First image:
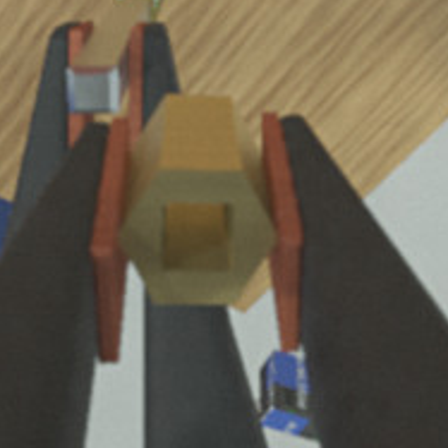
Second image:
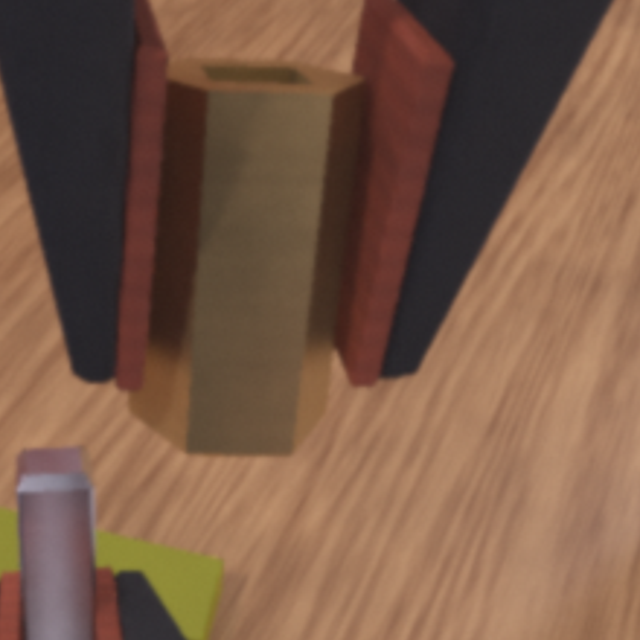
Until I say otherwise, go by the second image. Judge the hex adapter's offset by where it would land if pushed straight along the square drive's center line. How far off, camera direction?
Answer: 4 mm too close to the camera.
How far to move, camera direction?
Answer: 4 mm away from the camera.
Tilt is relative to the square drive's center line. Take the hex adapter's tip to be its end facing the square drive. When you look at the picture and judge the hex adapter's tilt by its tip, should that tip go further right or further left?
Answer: The tip should go further right.
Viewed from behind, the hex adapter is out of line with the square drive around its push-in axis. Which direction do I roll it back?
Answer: Counterclockwise
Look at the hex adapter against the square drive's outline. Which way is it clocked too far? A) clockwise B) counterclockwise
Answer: A
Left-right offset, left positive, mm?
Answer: -14 mm
